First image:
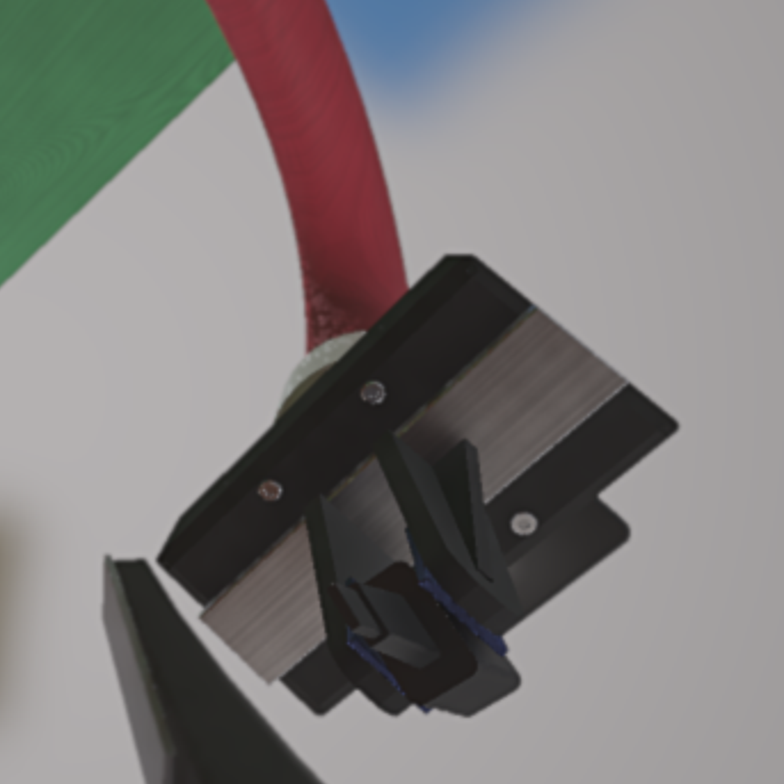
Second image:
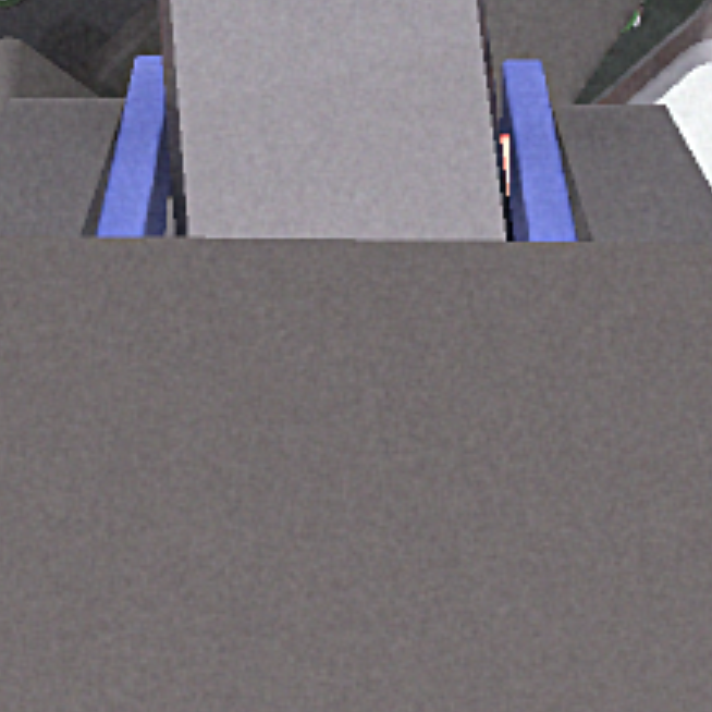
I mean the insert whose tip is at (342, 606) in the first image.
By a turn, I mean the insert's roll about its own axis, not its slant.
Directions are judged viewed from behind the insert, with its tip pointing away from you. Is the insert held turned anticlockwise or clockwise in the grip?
anticlockwise
